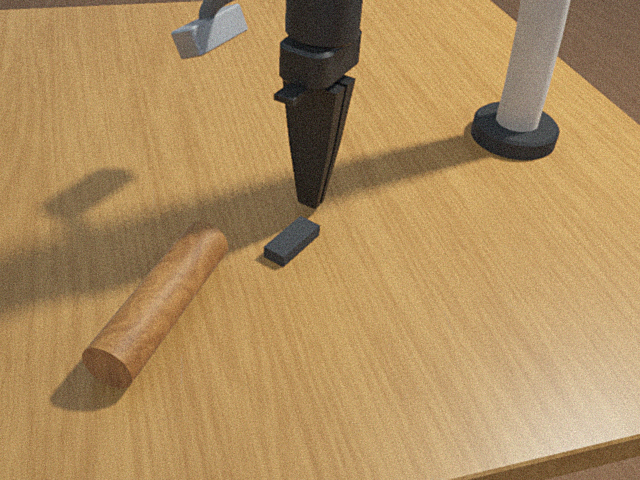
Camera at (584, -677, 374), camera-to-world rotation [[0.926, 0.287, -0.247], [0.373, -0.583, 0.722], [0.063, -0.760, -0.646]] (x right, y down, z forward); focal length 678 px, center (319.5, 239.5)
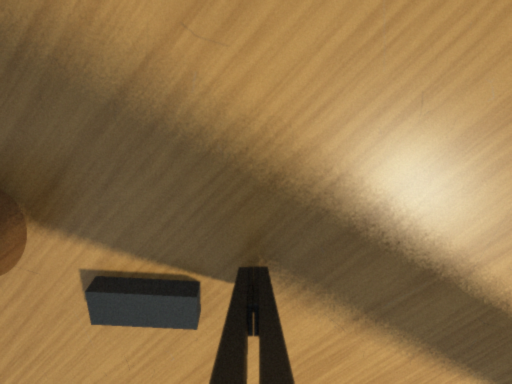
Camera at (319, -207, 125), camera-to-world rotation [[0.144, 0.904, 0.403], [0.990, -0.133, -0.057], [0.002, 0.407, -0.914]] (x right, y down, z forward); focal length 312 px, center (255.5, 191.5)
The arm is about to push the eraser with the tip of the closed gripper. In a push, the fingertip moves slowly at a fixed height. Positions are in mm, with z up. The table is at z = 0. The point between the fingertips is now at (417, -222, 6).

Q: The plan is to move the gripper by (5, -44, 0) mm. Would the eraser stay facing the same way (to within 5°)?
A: Yes
